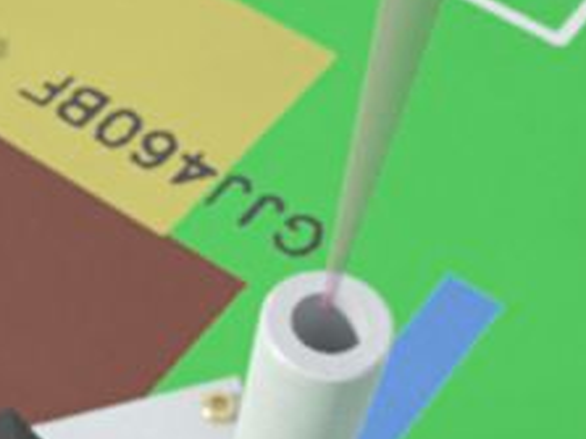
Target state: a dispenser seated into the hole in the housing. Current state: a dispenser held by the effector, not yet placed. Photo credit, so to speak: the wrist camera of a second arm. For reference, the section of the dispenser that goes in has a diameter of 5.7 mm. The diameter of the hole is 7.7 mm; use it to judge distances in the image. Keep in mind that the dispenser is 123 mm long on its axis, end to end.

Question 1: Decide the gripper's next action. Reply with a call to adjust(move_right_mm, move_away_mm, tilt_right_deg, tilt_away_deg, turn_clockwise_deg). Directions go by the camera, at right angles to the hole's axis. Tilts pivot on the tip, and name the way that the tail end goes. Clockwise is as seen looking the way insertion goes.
adjust(0.7, 0.5, 0, 0, 0)
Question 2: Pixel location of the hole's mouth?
[328, 322]
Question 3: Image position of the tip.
[326, 304]
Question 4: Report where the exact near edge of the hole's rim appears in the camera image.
[319, 352]
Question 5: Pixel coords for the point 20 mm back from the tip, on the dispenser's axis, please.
[366, 164]
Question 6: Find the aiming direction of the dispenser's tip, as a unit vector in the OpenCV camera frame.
[-0.03, 0.50, 0.86]
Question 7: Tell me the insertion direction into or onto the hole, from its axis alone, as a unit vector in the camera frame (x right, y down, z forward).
[-0.03, 0.50, 0.87]
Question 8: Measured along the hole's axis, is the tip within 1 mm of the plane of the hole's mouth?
No
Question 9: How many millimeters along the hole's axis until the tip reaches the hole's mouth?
3.5 mm
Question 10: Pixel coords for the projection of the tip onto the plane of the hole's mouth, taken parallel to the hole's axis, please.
[320, 324]
